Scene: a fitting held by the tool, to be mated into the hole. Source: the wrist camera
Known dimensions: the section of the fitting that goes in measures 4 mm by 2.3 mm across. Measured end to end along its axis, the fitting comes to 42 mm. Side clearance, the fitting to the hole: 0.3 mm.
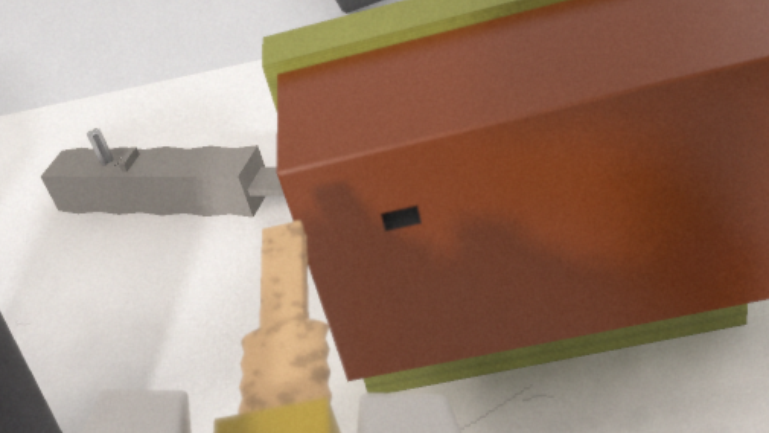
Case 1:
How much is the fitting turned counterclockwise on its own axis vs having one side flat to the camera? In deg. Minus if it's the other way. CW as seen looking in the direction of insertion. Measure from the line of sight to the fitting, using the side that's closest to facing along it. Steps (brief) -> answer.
Across its tip, its midline runs from (265,237) to (303,228)
Square to the camera, that would run from (264,232) to (304,232)
So it's rolled about 16° counterclockwise
=> 16
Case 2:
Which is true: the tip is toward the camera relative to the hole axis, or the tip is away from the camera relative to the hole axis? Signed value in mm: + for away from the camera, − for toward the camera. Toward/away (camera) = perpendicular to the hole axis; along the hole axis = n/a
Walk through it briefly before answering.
Tip at (284,232), hole at (401,218)
Gap along the axis ≈ 17.8 mm
Pushed straight in, it lands at (284,135)
Its miss has a component of 92.2 px toward the camera
Scale that way ≈ 7.25 px/mm
Offset = 92.2 / 7.25 = 12.7 mm
=> -12.7
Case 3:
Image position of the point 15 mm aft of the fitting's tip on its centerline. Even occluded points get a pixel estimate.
(284,336)
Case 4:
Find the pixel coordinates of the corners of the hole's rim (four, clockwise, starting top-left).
(380,213), (417,205), (421,223), (385,231)
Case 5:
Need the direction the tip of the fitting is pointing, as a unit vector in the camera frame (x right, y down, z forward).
[-0.01, -0.70, 0.71]
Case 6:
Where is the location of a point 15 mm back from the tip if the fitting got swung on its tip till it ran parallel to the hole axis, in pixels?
(284,335)
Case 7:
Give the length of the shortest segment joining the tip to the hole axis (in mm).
18.0 mm
